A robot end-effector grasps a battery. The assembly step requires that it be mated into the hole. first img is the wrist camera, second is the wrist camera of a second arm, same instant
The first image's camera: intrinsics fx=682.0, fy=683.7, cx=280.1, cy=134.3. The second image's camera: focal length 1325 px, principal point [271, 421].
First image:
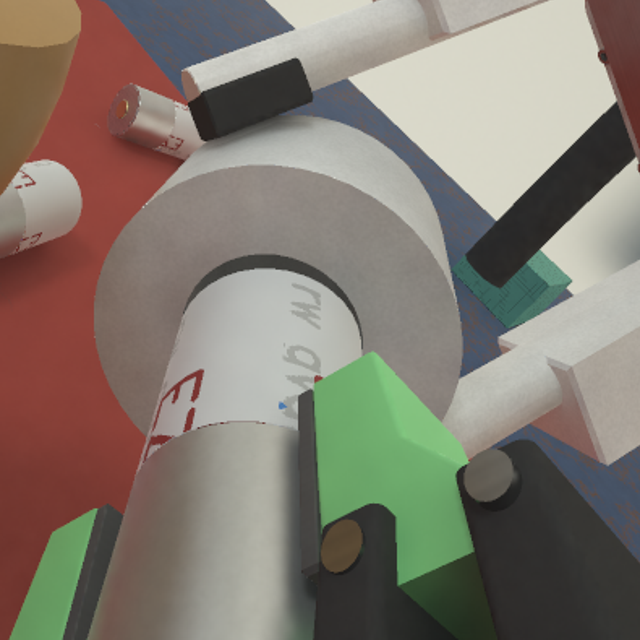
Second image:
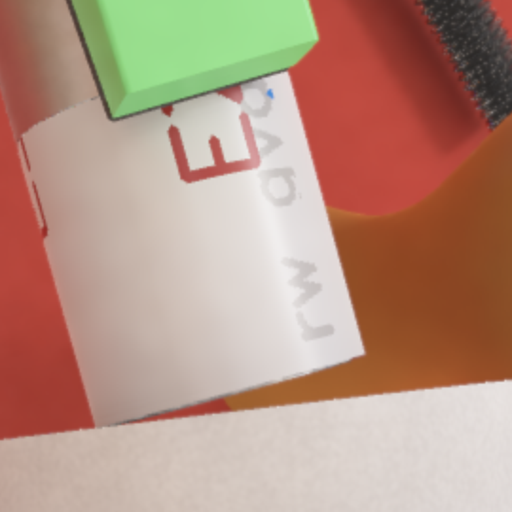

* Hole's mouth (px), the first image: [270, 338]
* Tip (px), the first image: [269, 345]
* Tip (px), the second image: [231, 393]
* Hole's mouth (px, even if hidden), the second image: [232, 414]
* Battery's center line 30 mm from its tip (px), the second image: [163, 149]
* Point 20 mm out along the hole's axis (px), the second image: [213, 248]
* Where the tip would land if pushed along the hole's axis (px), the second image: [233, 414]
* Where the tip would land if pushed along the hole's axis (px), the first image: [271, 337]
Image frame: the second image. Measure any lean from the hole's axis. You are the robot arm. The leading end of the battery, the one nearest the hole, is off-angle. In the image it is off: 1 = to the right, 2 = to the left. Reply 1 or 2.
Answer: 1
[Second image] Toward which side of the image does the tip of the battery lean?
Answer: Right
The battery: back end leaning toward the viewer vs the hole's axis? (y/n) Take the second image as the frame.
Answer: Yes
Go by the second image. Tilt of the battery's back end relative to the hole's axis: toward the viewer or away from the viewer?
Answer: Toward
